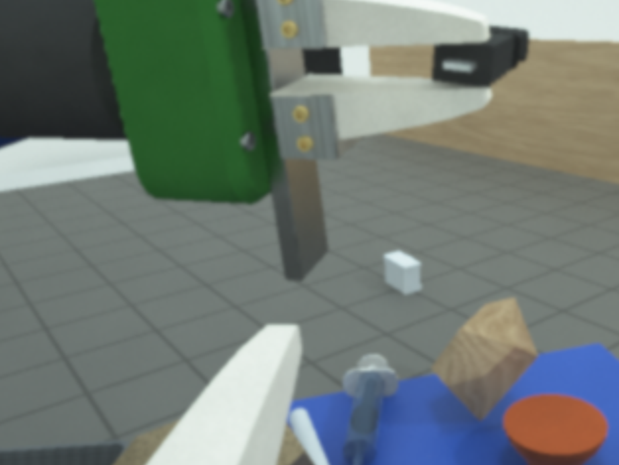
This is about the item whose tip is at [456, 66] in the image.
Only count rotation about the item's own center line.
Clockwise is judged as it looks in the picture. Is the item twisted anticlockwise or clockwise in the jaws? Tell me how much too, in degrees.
7° clockwise
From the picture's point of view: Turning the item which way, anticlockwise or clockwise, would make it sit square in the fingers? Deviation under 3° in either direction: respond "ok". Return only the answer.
anticlockwise
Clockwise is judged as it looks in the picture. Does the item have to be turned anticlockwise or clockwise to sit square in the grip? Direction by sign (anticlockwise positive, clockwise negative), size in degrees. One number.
7
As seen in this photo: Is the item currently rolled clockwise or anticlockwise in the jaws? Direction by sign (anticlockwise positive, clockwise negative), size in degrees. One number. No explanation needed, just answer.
-7
